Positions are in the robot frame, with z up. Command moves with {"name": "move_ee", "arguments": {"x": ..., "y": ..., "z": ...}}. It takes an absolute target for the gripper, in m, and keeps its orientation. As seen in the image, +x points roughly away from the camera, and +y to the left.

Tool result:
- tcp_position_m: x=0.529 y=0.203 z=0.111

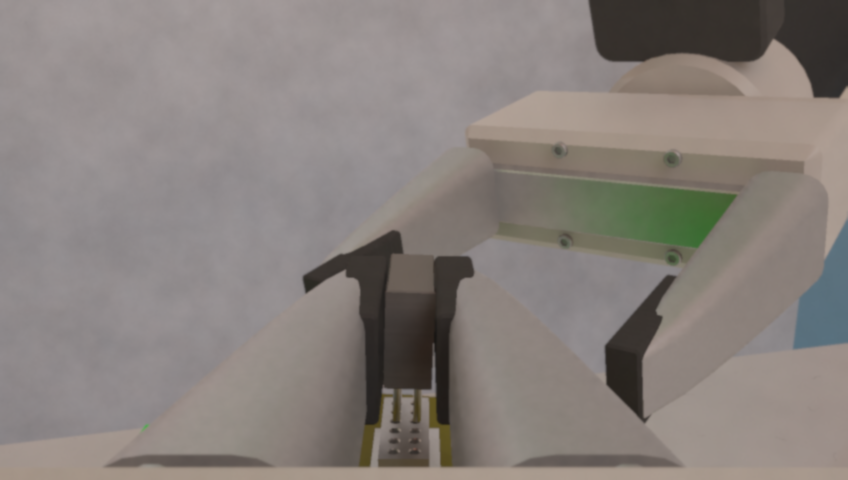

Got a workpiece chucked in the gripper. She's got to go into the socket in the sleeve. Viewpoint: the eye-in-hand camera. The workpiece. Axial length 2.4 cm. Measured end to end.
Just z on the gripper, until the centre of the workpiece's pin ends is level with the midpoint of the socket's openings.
{"name": "move_ee", "arguments": {"x": 0.529, "y": 0.203, "z": 0.108}}
